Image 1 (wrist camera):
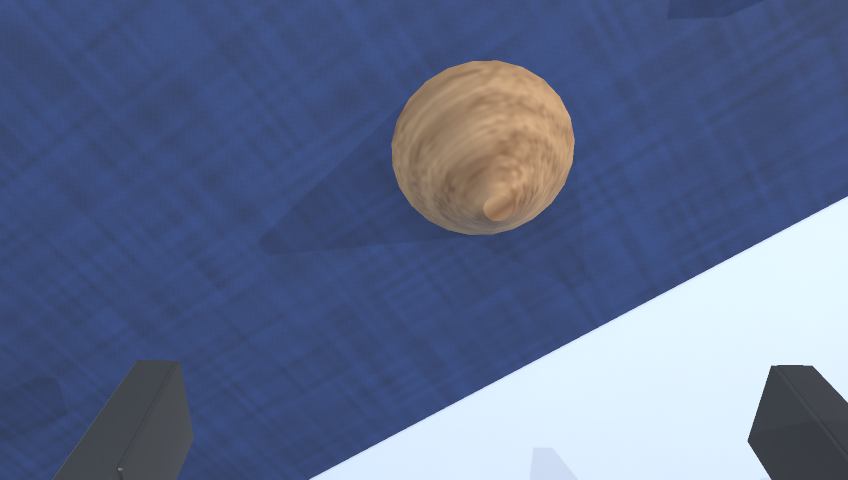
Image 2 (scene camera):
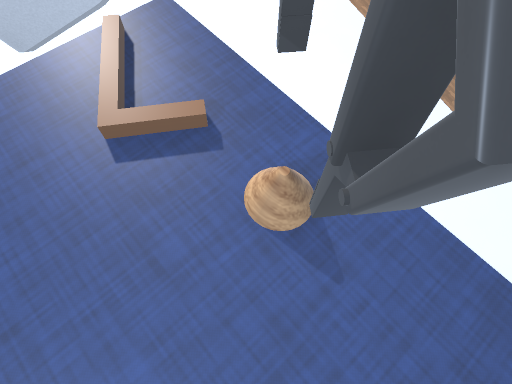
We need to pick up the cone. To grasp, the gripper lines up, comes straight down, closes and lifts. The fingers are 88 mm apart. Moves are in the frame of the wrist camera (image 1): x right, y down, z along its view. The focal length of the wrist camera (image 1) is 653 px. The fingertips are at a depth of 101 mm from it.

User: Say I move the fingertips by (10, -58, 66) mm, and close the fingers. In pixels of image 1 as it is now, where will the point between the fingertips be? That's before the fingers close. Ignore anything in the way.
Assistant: (492, 110)

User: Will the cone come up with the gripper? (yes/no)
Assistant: no

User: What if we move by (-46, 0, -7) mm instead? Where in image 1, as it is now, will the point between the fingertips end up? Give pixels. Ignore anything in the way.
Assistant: (154, 415)

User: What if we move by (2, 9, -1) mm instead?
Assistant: (487, 460)
